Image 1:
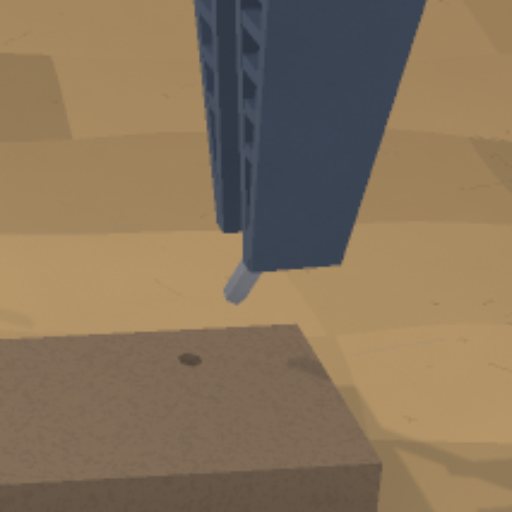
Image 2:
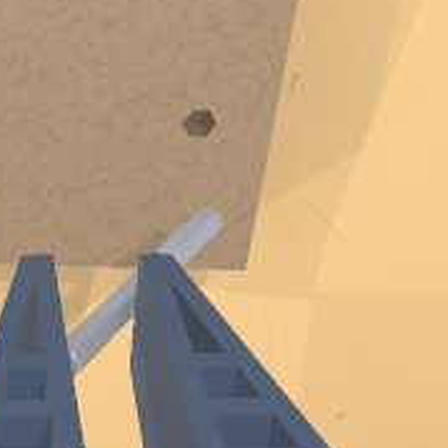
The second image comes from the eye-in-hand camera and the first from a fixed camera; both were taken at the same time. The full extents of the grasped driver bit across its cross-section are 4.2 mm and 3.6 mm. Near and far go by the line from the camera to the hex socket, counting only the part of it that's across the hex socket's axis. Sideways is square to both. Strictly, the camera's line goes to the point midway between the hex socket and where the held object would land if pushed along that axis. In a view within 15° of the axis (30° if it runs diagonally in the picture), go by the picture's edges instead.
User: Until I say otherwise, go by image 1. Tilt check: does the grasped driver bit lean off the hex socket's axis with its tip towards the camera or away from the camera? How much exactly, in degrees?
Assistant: 33° away

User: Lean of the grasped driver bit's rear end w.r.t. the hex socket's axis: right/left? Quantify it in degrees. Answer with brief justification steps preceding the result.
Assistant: Tip at x=233, y=294
10 mm back along its center line: x=248, y=271
If it were straight, that would be at x=238, y=245
The difference has a component of 12.2 px right
At about 5.85 px/mm, that's 12.2 / 5.85 = 2.1 mm
Its rear end leans asin(2.1 / 10) = 12° that way, so its tip points left
=> 12° right

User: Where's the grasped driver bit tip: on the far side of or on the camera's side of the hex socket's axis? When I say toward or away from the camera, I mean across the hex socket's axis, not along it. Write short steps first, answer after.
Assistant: Image 1: tip at x=233, y=294, hex socket at x=190, y=359
Image 2: tip at x=209, y=219, hex socket at x=199, y=123
Let g be the gap along the axis, d the offset away from image 1's camera, and s the offset to the right in image 1
s ≈ 6.6 mm
In image 1 it looks 12.3 mm out along the axis: 0.85 g + 0.53 d = 12.3
In image 2 it looks -2.8 mm across the axis (right is positive): 0.72 d - 0.7 s = -2.8
Solving: g = 12.9 mm, d = 2.5 mm
=> Far side

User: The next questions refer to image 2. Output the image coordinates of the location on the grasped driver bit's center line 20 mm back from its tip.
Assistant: x=135, y=292

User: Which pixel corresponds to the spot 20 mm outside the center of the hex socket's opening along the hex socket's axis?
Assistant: x=226, y=200

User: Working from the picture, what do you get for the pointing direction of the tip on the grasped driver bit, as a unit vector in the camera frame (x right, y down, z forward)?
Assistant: [0.56, -0.47, 0.68]

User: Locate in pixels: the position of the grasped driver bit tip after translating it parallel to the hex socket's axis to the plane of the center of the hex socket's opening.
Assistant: x=193, y=170

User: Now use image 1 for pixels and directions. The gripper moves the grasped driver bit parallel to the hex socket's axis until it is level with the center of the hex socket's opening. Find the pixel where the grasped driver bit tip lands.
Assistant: x=228, y=357
